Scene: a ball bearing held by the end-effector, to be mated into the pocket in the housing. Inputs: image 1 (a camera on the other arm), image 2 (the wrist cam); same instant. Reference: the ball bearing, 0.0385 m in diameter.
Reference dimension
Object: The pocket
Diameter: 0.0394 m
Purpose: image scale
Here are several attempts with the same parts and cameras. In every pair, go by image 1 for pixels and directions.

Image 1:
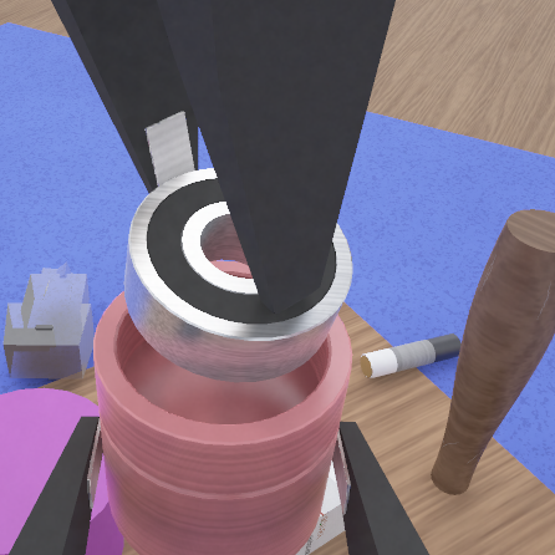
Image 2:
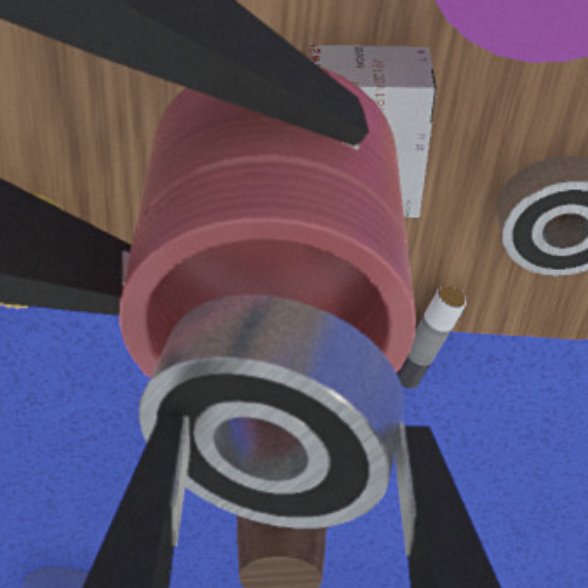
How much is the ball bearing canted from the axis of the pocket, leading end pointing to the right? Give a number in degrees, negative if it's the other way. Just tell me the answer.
-8

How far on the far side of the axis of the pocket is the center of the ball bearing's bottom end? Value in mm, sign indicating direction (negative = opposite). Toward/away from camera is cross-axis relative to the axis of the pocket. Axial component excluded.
+4.0

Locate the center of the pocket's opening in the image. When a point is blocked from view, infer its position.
(222, 338)

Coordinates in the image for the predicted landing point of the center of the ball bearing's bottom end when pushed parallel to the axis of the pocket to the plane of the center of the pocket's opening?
(227, 324)

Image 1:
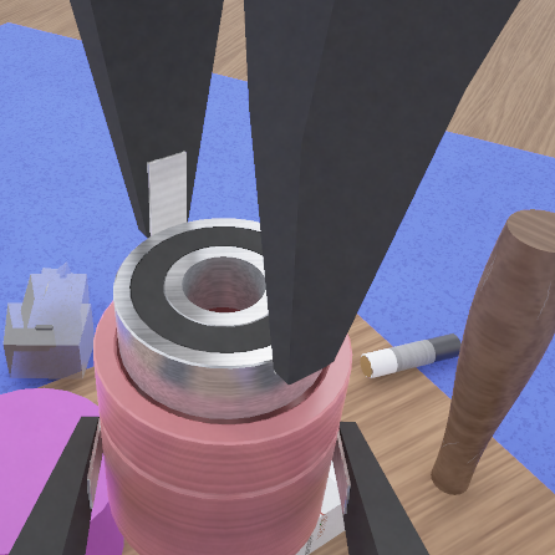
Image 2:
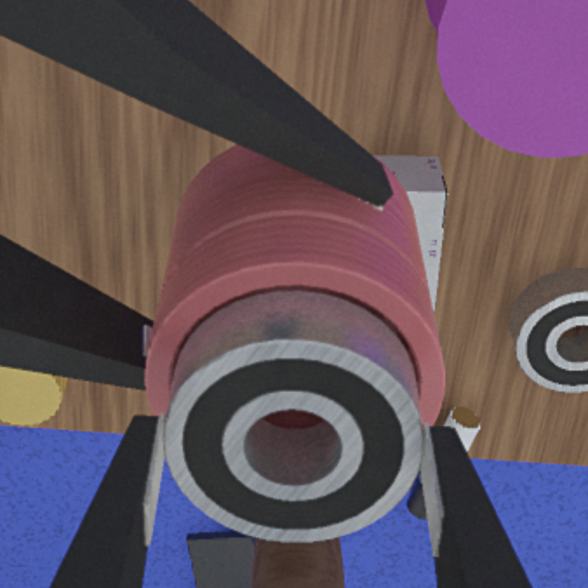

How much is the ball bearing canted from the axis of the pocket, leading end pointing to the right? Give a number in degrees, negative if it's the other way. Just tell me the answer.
+1

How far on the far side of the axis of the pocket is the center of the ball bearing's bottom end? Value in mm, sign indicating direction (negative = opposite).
0.0

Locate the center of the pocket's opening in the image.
(222, 338)

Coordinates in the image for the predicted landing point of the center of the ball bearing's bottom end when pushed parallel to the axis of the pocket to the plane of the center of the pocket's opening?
(222, 338)

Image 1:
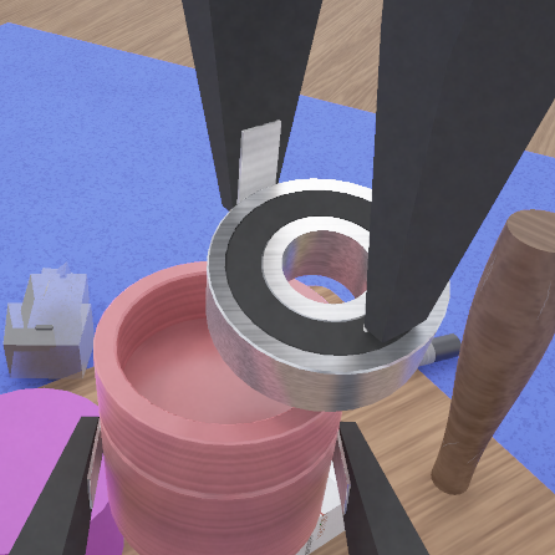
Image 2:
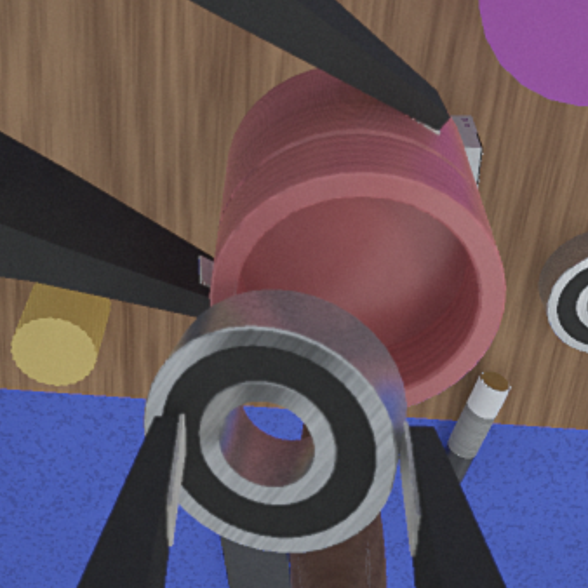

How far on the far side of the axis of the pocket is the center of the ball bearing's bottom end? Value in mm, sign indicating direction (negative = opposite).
-0.8

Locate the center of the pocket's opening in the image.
(222, 338)

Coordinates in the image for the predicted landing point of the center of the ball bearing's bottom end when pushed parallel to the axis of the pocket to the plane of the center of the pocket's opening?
(309, 351)

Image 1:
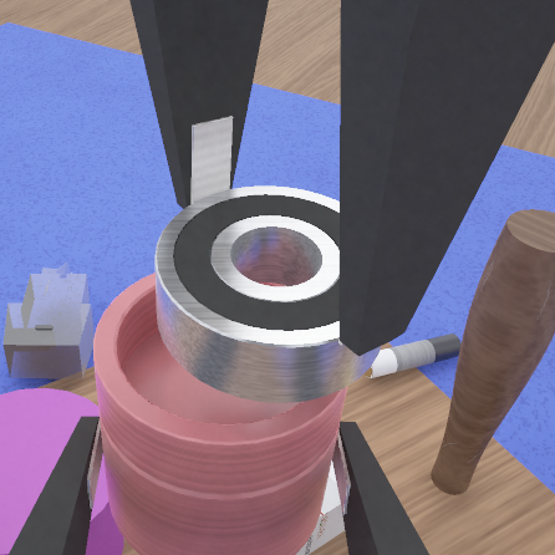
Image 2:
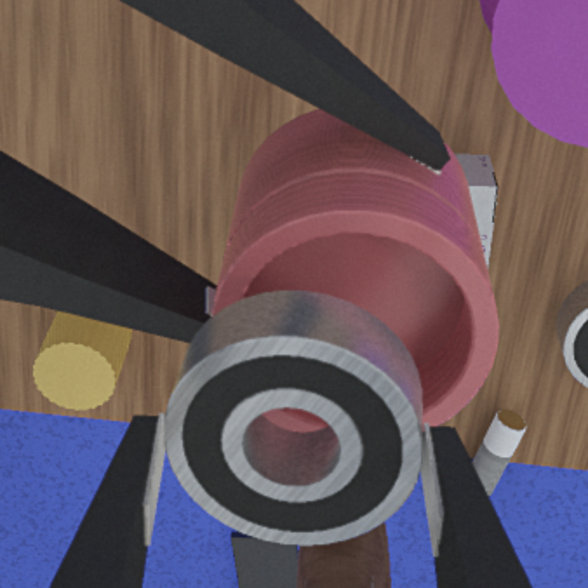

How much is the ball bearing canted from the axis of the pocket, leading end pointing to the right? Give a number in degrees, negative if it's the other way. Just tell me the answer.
0

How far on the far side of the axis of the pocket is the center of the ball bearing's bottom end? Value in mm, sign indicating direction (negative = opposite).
-4.3

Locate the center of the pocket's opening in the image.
(222, 338)

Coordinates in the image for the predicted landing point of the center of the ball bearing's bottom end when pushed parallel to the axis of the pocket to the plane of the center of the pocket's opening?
(264, 359)

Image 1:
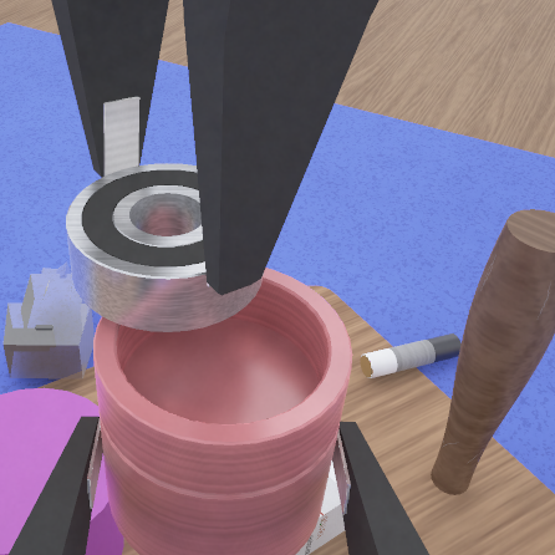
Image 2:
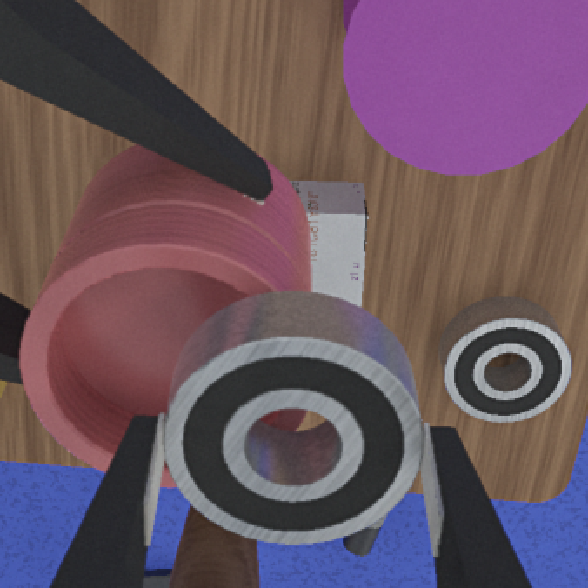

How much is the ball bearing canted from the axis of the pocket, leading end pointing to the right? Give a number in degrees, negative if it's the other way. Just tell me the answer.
0

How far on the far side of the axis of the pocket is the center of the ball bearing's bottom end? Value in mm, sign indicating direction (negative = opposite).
+17.3

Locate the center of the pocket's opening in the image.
(222, 338)

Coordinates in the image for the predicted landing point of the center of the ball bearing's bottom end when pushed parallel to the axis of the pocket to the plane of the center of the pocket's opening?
(168, 278)
